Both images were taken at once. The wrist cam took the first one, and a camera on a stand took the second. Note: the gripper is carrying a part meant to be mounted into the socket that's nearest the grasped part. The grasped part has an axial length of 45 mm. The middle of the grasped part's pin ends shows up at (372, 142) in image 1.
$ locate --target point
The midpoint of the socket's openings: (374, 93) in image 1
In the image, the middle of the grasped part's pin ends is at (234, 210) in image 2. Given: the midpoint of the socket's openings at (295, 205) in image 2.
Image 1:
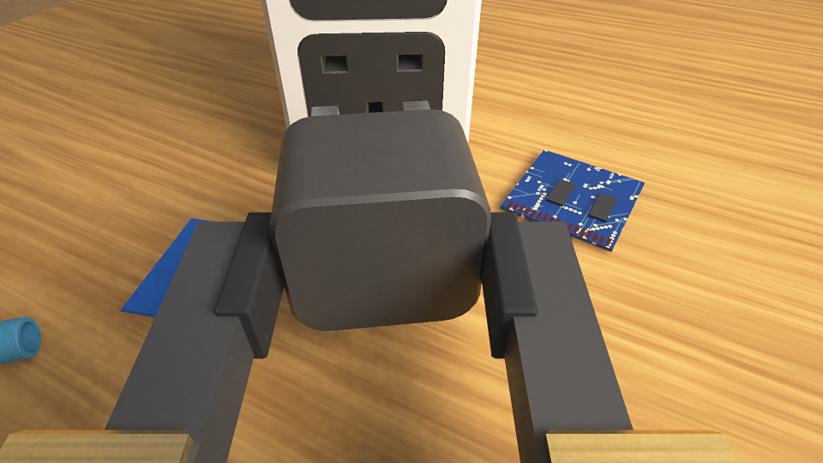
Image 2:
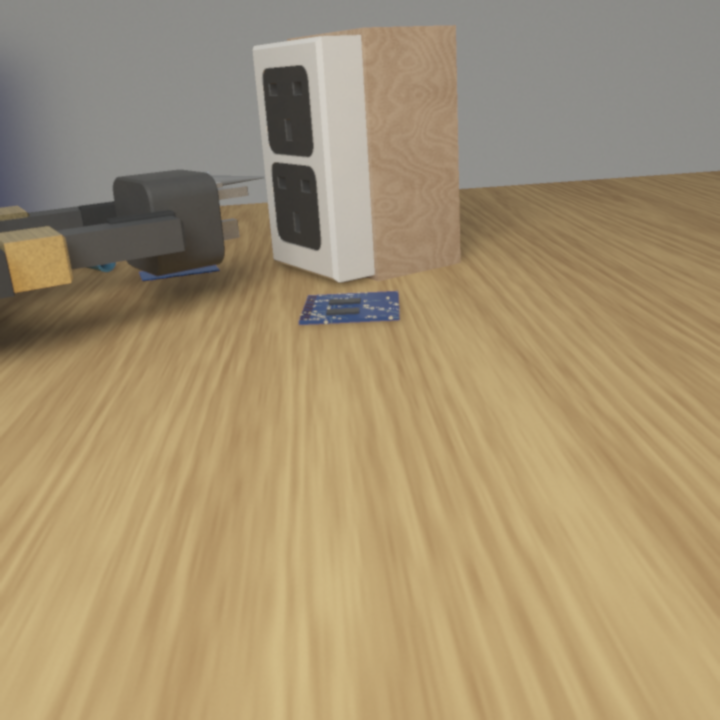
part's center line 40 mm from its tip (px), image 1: (383, 252)
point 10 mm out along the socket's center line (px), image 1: (373, 110)
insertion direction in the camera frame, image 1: [-0.05, -0.69, 0.72]
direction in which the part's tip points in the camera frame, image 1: [-0.11, -0.69, 0.72]
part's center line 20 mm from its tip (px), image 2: (192, 217)
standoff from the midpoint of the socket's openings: 29.6 mm
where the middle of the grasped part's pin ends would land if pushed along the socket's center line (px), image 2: (294, 201)
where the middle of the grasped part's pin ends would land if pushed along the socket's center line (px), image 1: (373, 87)

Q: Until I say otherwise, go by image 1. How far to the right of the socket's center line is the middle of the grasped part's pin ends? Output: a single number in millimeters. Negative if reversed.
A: -0.2

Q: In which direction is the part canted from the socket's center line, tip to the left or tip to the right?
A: left

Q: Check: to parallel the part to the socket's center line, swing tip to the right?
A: yes

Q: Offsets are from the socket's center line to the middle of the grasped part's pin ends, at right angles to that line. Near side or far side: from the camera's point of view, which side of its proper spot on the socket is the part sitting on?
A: Near side

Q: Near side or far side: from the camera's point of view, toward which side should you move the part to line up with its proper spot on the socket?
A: Far side
